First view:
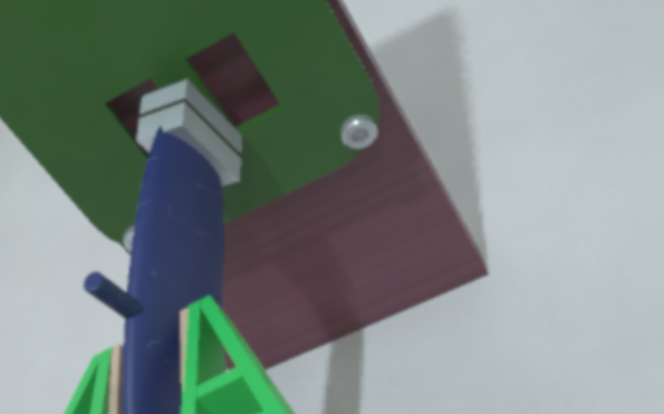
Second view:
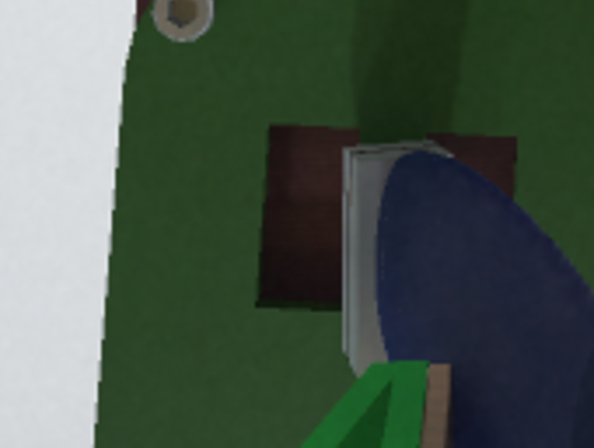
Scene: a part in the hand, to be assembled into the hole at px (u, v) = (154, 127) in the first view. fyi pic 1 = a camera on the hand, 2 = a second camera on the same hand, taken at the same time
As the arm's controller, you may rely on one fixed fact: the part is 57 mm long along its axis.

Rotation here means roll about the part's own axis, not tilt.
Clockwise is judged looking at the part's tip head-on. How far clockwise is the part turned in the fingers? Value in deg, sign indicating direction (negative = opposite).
+2
